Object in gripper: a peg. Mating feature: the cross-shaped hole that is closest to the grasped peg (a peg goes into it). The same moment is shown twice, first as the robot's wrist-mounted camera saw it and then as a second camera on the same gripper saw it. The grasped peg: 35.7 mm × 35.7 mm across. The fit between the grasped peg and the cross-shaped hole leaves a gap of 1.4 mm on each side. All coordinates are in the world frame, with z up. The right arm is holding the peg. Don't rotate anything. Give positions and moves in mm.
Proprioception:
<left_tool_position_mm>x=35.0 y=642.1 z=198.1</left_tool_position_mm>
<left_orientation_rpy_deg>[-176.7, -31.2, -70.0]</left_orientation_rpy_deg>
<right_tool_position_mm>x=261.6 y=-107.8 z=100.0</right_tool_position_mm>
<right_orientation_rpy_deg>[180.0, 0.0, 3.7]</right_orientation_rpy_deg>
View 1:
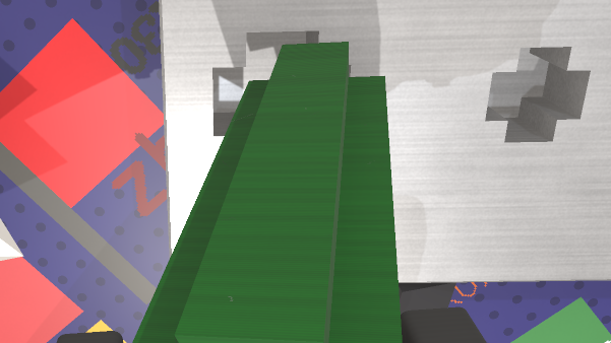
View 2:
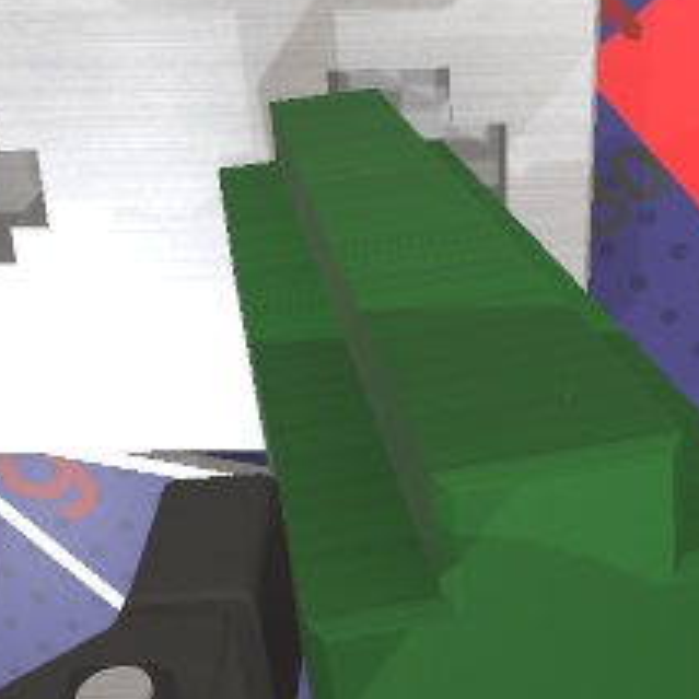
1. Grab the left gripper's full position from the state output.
x=35.0 y=642.1 z=198.1
